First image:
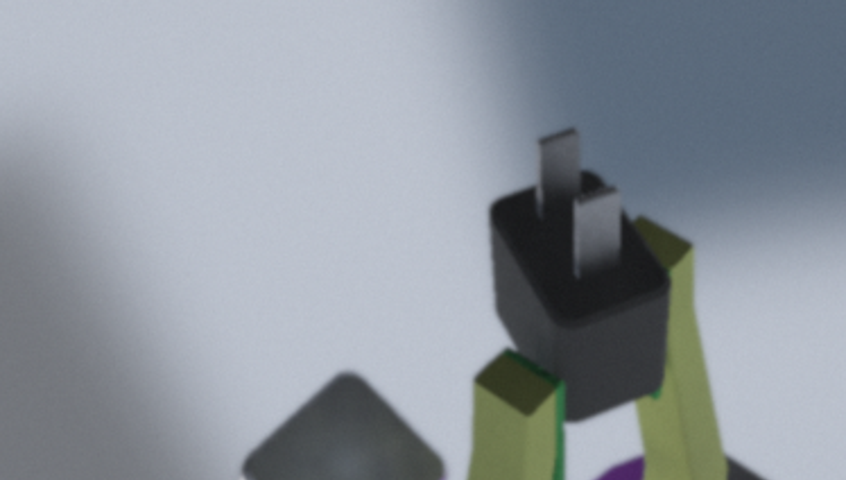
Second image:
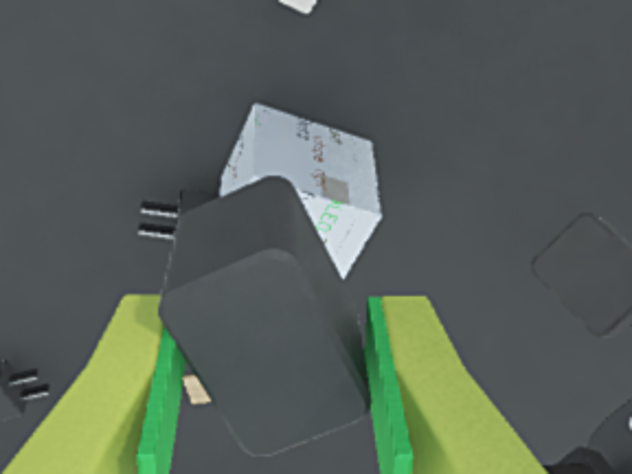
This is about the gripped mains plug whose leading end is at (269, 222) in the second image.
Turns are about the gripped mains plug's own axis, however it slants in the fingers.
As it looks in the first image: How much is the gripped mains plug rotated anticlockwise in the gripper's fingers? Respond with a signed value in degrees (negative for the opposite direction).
-26
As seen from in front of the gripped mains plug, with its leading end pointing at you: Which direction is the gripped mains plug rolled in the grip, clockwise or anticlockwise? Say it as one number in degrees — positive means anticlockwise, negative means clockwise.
-26
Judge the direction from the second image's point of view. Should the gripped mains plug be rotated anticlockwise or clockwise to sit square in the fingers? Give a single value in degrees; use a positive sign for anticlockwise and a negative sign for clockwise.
-26
